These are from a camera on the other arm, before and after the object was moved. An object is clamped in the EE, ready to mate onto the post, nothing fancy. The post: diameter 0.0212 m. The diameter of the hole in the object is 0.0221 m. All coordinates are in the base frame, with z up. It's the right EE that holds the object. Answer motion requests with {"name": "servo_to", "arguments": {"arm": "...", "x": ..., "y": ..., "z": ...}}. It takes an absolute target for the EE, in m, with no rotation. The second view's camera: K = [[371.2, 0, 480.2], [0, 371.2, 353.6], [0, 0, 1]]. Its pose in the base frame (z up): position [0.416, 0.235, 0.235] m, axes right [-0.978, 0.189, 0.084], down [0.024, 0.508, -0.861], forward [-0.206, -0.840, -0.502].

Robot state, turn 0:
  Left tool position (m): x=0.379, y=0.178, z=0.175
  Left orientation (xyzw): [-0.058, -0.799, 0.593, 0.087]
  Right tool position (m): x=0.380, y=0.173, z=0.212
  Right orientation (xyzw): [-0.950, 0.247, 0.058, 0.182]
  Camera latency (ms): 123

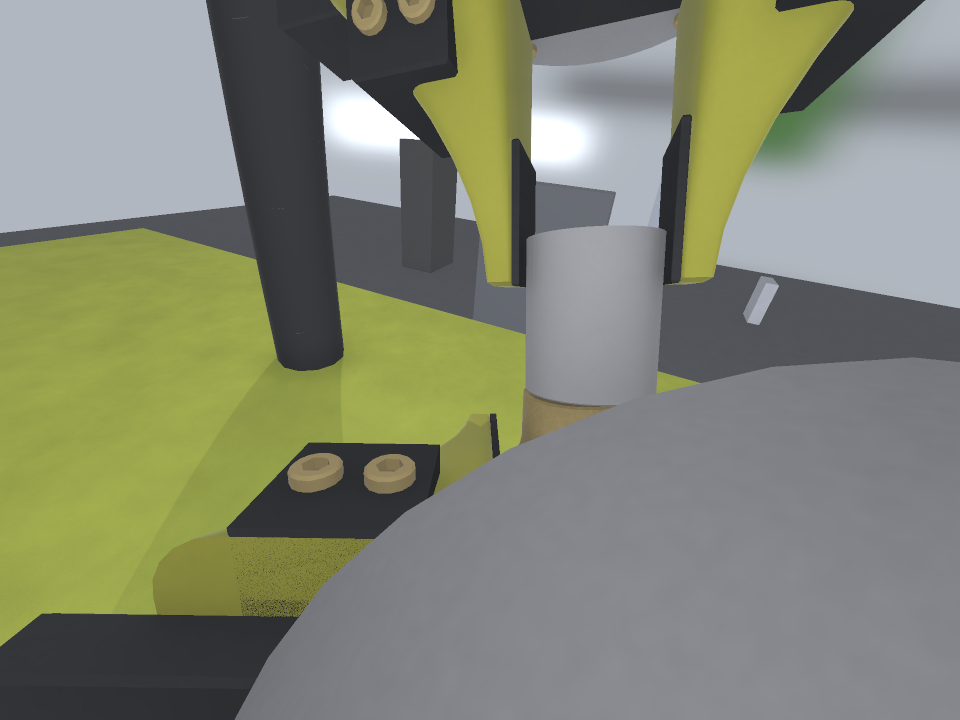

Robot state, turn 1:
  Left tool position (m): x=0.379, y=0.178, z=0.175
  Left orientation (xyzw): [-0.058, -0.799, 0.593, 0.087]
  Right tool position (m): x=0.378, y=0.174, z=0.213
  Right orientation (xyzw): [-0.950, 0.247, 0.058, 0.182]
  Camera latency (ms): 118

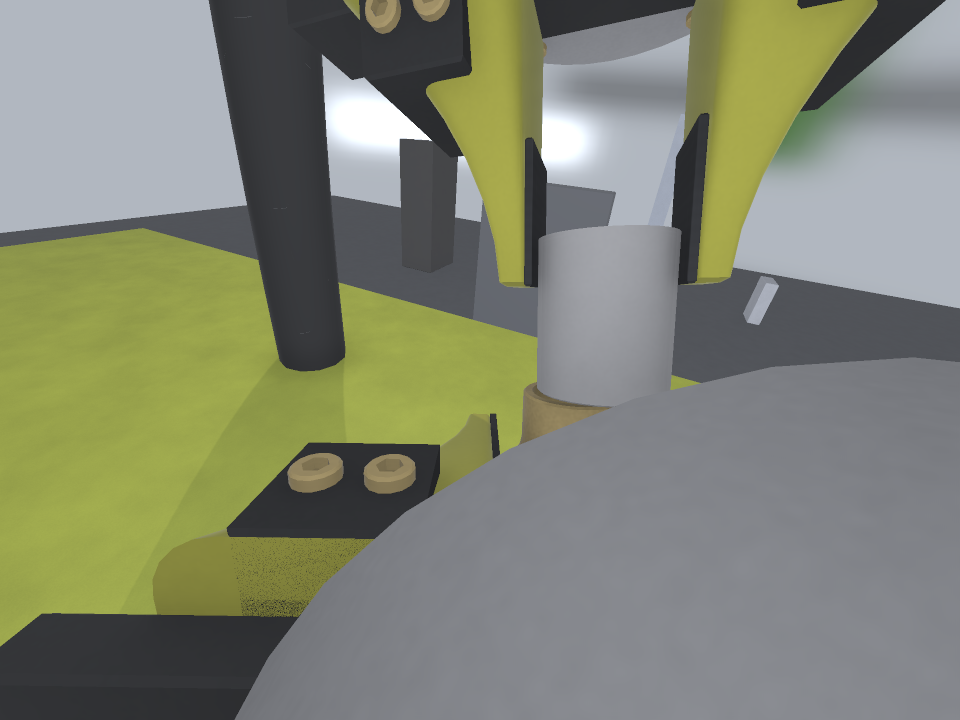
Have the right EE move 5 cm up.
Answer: {"name": "servo_to", "arguments": {"arm": "right", "x": 0.378, "y": 0.174, "z": 0.263}}
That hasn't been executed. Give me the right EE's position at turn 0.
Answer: x=0.380, y=0.173, z=0.212
